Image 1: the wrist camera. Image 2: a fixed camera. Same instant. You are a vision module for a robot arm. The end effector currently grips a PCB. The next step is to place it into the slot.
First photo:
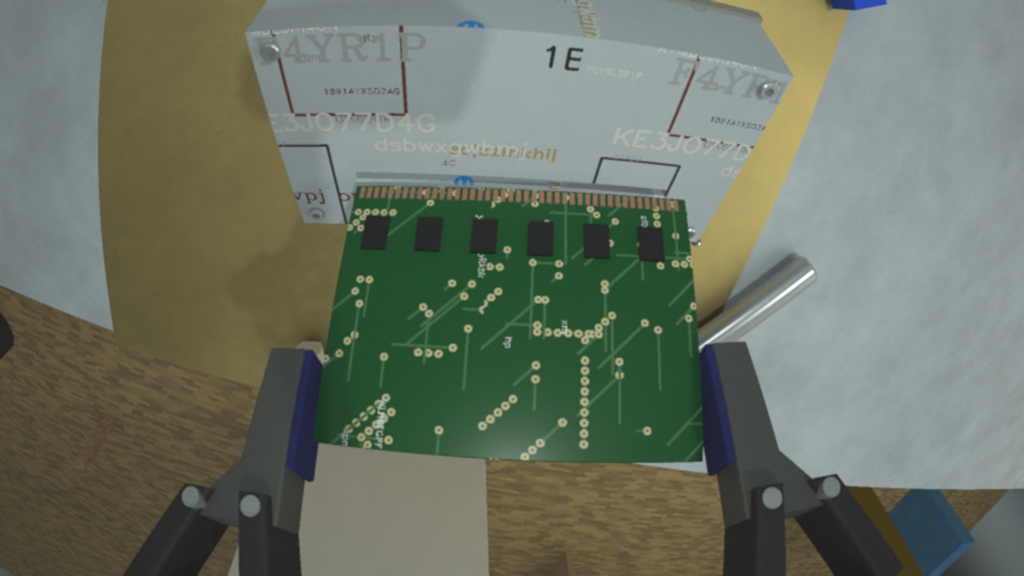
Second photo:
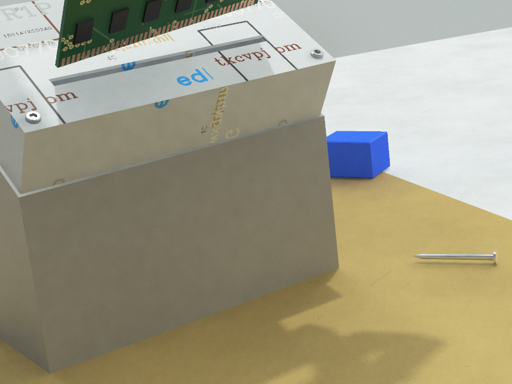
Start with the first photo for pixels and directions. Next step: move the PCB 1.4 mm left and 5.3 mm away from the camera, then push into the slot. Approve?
No. Tilt the PCB's rear end 4 degrees right and 9 degrees towards the camera, pivoting on its leading end. Twist it 5 degrees clockwise, as seen from its rear end. Then make that move, and slide it straight in.
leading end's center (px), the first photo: (520, 190)
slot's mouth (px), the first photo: (515, 182)
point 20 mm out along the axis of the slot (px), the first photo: (515, 240)
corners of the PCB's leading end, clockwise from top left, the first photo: (364, 185), (677, 198), (675, 201), (366, 188)
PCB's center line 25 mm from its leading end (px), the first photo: (516, 277)
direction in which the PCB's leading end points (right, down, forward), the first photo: [0.05, -0.92, 0.38]
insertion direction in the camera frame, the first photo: [-0.01, -0.86, 0.51]
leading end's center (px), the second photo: (162, 32)
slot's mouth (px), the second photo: (165, 58)
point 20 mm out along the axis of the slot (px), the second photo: (172, 11)
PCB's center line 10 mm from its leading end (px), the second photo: (167, 11)
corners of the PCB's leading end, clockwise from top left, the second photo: (60, 63), (250, 2), (252, 5), (62, 66)
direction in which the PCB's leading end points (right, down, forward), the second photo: [-0.24, 0.63, 0.74]
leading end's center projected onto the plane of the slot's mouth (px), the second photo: (159, 50)
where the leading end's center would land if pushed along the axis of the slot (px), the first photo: (519, 169)

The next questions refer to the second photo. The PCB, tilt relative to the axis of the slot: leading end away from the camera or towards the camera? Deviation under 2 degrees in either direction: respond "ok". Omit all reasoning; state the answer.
away

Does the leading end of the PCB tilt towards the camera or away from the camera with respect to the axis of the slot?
away
